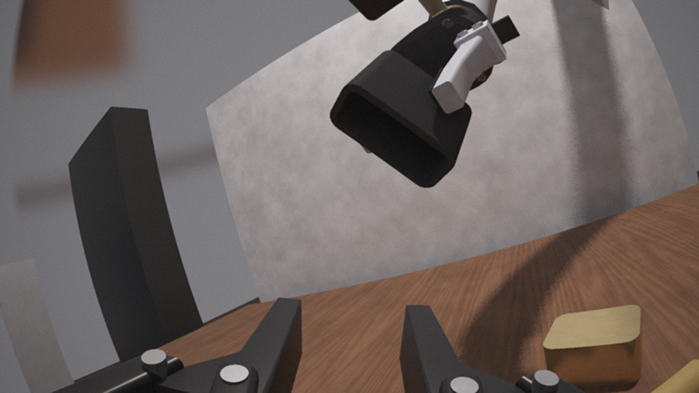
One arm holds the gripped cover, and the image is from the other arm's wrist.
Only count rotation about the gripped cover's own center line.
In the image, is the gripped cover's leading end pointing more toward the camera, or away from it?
Toward
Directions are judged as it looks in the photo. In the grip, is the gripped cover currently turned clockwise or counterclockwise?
Counterclockwise
